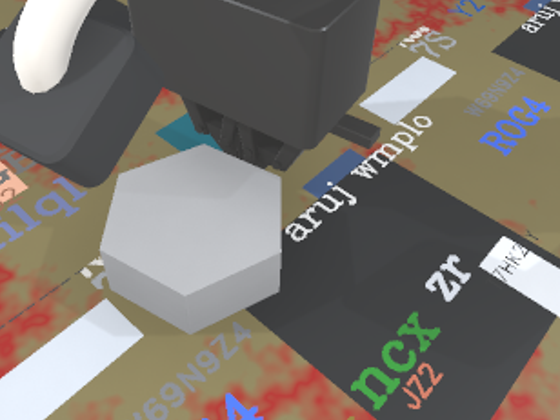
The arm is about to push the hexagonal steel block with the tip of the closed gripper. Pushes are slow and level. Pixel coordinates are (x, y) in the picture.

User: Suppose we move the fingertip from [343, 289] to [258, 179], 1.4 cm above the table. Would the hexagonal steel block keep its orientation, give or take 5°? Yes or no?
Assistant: No
